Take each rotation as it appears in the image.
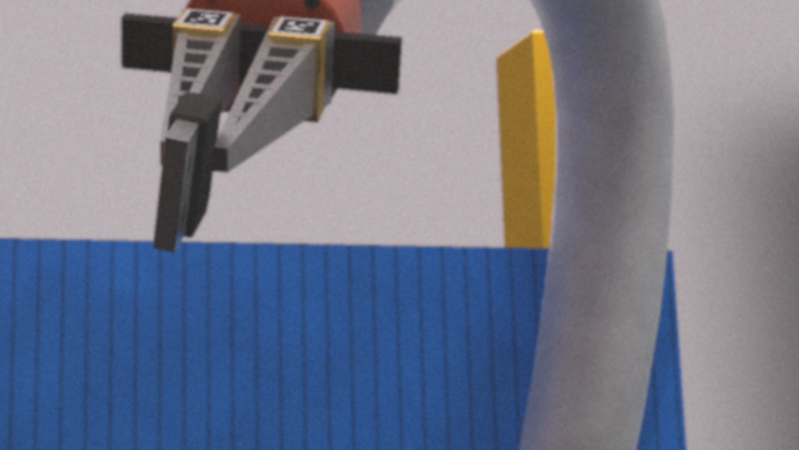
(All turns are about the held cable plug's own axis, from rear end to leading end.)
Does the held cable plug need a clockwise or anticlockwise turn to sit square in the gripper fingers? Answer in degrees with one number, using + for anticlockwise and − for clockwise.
6.3
